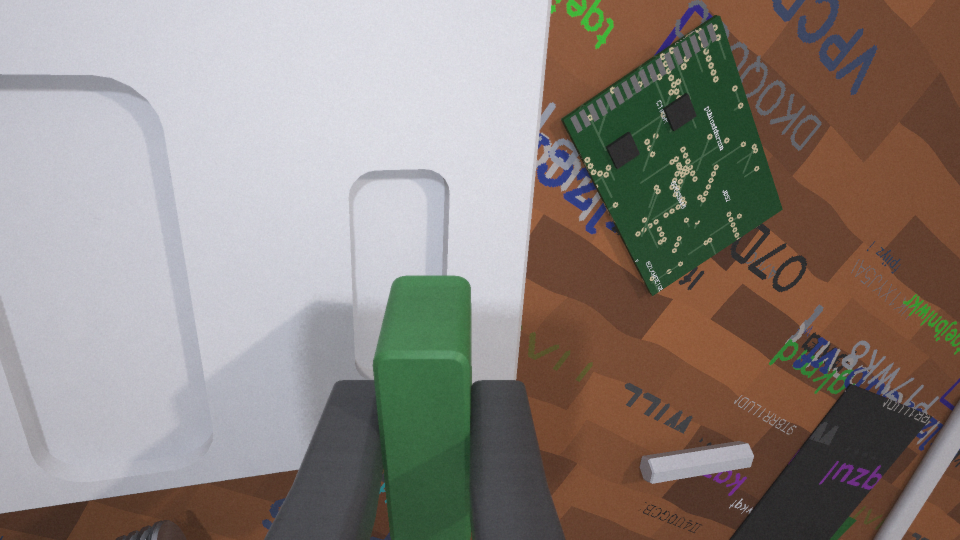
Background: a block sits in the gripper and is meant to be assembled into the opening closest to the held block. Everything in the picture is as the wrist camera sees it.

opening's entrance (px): (400, 282)
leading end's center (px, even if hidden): (435, 369)
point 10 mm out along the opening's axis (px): (409, 307)
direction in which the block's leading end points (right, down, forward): [0.00, -0.48, 0.88]
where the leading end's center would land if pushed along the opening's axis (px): (418, 325)
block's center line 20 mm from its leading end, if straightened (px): (462, 443)
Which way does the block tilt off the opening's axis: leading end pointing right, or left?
right
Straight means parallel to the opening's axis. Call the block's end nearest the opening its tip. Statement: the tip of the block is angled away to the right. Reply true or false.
true
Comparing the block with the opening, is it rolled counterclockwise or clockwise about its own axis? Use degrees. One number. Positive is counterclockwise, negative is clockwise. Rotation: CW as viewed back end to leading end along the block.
3.5
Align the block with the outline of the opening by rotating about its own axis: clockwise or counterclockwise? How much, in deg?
clockwise, 3.5°
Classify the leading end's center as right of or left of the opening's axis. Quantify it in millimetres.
right, 0.5 mm
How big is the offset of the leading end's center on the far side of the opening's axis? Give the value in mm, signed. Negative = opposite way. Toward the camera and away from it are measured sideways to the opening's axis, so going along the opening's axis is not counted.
10.6
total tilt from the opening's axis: 15.7°
